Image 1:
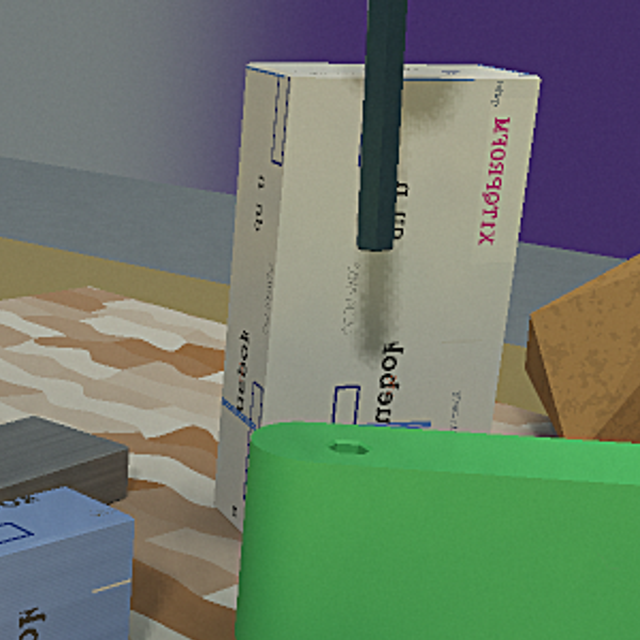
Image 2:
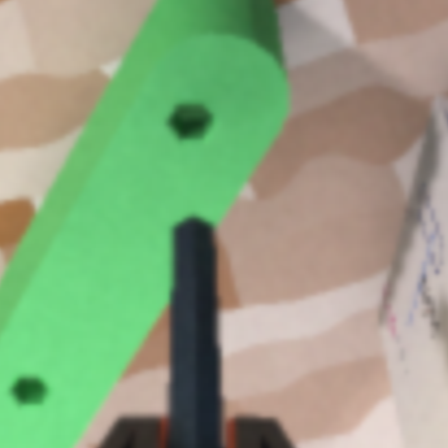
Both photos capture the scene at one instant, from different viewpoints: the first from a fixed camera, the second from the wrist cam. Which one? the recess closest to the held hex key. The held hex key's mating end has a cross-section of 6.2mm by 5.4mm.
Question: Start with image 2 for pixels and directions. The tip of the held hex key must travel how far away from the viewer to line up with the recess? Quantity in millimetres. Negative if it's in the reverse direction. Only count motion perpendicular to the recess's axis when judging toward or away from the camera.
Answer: -1
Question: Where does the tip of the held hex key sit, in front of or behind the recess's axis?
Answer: behind
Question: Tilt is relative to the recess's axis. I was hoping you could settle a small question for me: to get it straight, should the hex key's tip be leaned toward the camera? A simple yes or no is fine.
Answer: Yes
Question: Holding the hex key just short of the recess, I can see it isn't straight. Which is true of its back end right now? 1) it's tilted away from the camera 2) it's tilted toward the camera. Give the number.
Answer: 2
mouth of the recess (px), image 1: (348, 446)
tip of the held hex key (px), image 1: (374, 248)
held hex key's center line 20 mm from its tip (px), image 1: (381, 112)
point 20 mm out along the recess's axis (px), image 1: (362, 322)
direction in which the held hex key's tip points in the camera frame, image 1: [0.03, 0.93, 0.37]
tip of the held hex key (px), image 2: (193, 235)
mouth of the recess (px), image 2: (192, 123)
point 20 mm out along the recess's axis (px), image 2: (190, 185)
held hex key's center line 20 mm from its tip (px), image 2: (194, 315)
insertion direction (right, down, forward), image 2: [0.01, -0.63, 0.78]
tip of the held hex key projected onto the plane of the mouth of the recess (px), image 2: (195, 130)
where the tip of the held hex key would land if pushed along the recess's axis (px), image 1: (353, 444)
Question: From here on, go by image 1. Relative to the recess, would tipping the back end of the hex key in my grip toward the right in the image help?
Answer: Yes
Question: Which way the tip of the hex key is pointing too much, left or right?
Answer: It points too much to the right.
